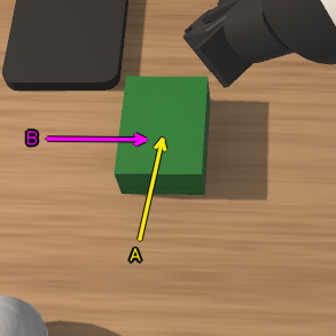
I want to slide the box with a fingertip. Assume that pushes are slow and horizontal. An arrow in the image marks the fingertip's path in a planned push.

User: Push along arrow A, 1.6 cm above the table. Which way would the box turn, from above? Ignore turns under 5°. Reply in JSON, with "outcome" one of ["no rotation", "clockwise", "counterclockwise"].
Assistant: {"outcome": "no rotation"}
